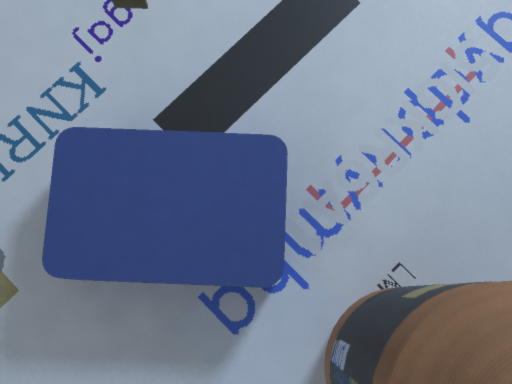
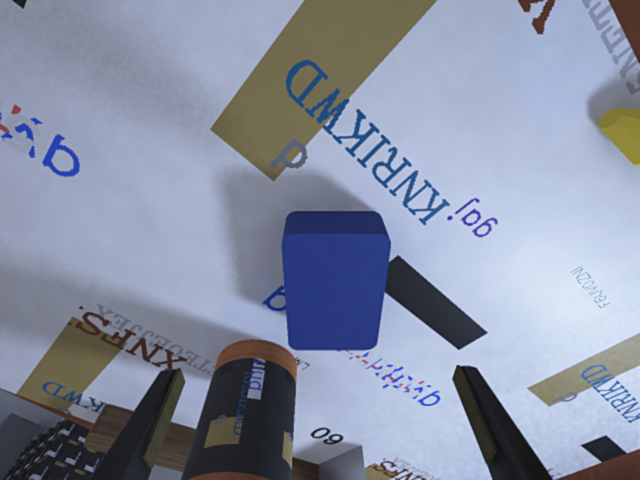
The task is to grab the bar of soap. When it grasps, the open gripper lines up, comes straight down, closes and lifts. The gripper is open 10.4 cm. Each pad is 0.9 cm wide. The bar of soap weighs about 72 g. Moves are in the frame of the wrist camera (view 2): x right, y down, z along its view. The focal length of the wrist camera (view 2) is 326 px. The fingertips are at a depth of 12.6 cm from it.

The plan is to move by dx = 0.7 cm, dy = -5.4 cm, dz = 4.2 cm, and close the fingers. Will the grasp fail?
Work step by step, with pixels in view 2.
Open fingertips: (231, 235) and (434, 233)
Their height above the table: 0.6 cm
Way in: clear.
The fingers overlap it by 1.7 cm from their tips.
Width at the pads: 5.0 cm
Once gripped, the pads press on it head-on.
Weight: about 72 g
Center of mass: (333, 284), 2.8 cm horizontally from the middle of where it's gripped
The pads can hold that.
Answer: No

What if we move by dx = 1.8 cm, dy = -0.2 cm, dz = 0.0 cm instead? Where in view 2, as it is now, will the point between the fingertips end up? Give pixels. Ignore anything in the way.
(365, 368)

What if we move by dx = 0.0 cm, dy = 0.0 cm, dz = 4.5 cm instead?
(319, 337)

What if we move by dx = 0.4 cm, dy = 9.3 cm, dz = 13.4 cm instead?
(324, 420)
